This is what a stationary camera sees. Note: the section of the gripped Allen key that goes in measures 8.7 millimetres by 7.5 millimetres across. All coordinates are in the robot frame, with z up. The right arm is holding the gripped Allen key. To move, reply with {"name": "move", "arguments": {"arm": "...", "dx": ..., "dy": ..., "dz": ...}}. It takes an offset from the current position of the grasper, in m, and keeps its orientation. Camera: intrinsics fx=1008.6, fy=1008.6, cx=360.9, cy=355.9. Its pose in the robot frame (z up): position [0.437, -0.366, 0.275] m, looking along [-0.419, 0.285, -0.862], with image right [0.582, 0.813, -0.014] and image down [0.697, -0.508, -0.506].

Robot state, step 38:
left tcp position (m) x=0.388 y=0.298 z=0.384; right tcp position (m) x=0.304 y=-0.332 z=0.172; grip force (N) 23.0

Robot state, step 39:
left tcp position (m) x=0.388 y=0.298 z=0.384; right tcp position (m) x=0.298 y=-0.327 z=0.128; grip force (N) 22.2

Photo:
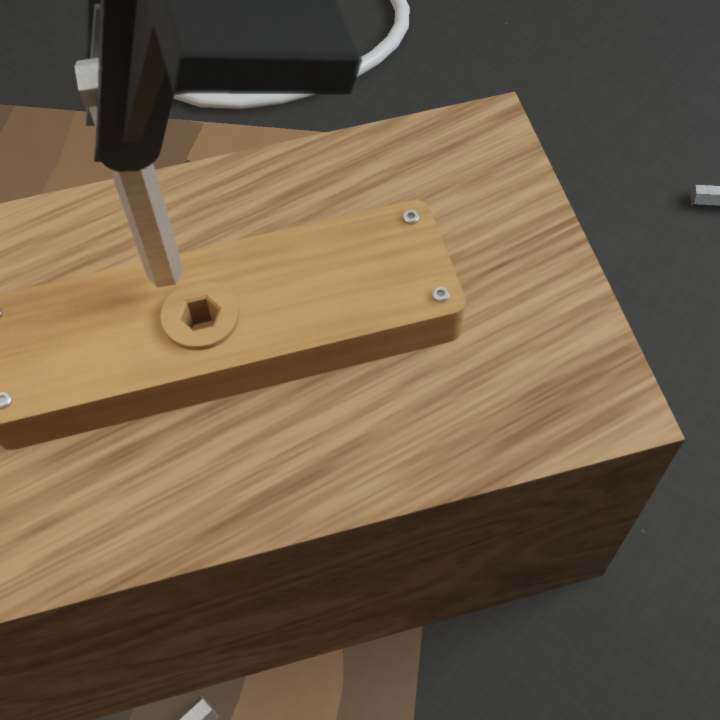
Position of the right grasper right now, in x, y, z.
x=0.298 y=-0.327 z=0.128
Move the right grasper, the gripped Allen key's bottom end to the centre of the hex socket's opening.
{"name": "move", "arguments": {"arm": "right", "dx": 0.010, "dy": 0.002, "dz": -0.005}}
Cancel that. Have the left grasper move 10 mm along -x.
{"name": "move", "arguments": {"arm": "left", "dx": -0.010, "dy": 0.000, "dz": 0.000}}
